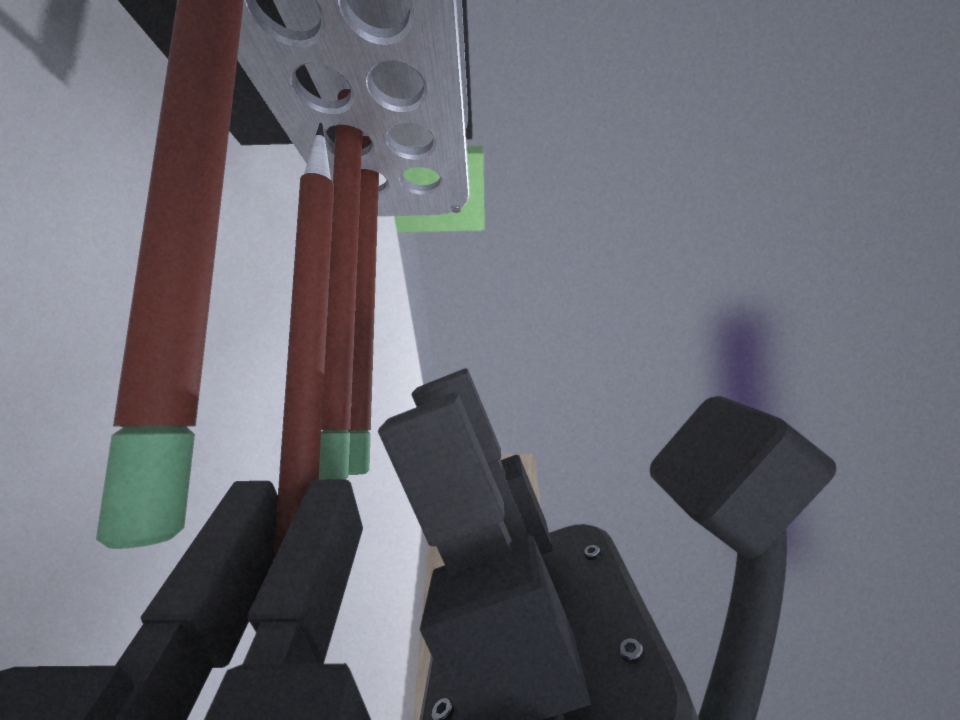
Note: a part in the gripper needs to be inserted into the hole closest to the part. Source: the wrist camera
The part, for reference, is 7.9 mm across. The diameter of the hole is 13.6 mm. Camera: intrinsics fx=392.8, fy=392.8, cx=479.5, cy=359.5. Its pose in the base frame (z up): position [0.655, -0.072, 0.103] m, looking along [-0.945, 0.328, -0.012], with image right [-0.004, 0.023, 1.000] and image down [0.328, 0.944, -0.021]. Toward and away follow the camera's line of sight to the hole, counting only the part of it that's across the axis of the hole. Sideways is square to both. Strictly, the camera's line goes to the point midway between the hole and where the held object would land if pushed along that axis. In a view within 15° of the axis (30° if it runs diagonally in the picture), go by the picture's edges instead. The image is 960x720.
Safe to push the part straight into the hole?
Yes. It's lined up and straight, so guide it straight in.
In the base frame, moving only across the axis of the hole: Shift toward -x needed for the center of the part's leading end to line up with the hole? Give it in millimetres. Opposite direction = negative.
-0.8
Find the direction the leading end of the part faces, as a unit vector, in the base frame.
[-0.50, -0.87, 0.00]
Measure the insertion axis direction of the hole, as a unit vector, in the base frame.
[-0.50, -0.87, 0.00]
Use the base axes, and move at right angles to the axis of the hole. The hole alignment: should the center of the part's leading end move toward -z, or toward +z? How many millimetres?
+z, 0.5 mm
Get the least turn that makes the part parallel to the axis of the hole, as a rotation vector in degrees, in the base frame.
[0, 0, 0]
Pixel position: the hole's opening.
(323, 90)
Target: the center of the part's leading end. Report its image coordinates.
(320, 123)
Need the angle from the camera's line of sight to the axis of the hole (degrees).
47.3°
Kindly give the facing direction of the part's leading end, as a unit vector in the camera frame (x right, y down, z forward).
[-0.02, -0.98, 0.18]
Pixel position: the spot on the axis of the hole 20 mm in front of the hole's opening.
(318, 159)
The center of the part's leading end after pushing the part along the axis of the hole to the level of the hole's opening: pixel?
(322, 93)
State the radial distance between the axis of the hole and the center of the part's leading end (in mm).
1.1 mm
